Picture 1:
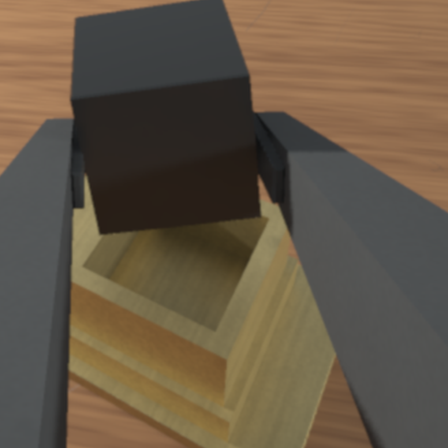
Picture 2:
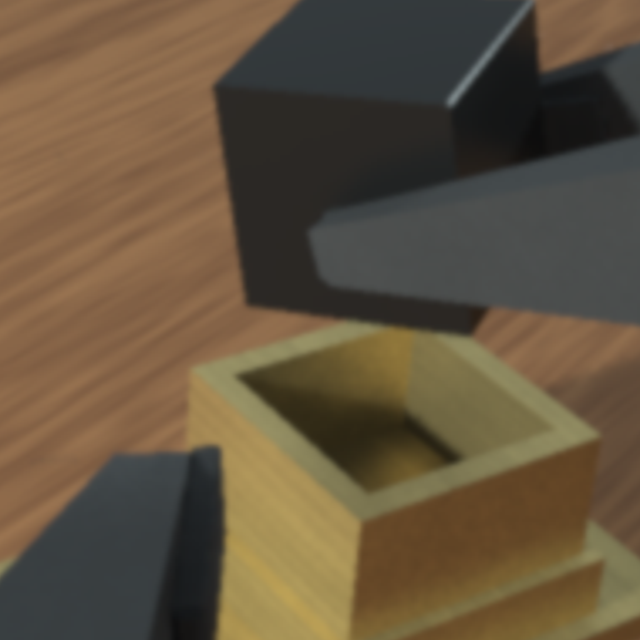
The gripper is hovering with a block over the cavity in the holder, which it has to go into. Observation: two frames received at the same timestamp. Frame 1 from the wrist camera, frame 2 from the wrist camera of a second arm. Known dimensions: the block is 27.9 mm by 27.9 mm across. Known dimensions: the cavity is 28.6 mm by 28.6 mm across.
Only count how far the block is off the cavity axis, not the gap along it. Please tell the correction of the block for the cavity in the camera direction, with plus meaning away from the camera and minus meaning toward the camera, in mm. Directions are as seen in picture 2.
+0.6 mm

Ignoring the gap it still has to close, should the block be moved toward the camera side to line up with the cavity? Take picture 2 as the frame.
No

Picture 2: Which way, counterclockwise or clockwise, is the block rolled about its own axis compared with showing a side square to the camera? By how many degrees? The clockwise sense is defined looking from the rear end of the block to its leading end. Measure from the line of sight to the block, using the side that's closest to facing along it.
24.8 deg clockwise

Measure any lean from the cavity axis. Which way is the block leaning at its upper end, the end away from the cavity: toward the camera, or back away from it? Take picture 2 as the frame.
Toward the camera

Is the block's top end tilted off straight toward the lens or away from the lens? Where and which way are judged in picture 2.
Toward the lens, 2.0 degrees.

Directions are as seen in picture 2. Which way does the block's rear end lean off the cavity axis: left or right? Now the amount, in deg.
10.6 deg left

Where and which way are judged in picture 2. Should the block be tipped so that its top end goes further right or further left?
right

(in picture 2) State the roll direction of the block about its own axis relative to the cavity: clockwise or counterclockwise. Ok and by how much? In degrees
31.4 deg counterclockwise

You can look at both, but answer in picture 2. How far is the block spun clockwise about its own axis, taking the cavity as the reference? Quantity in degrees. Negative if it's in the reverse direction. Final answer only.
-31.4

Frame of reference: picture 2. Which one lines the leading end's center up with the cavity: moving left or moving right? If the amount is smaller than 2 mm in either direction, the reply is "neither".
neither
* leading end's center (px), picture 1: [172, 175]
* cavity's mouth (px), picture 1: [177, 242]
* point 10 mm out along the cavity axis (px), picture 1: [177, 210]
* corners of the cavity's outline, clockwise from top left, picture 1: [146, 169], [269, 218], [215, 332], [81, 266]
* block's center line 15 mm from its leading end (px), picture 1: [162, 110]
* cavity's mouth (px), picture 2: [393, 401]
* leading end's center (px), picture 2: [401, 262]
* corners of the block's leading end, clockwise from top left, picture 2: [339, 194], [550, 217], [471, 339], [245, 308]
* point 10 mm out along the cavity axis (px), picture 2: [400, 331]
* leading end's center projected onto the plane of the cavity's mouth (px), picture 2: [386, 403]
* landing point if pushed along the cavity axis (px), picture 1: [172, 239]

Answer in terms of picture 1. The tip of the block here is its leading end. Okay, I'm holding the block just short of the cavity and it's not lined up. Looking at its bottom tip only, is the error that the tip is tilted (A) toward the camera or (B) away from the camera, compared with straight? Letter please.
A

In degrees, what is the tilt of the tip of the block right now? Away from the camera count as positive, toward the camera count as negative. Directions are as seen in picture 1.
-8.9°

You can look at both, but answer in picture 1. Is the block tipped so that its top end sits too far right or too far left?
left

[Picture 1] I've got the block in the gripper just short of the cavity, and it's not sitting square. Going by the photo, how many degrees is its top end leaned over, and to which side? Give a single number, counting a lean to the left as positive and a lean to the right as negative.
6.1°
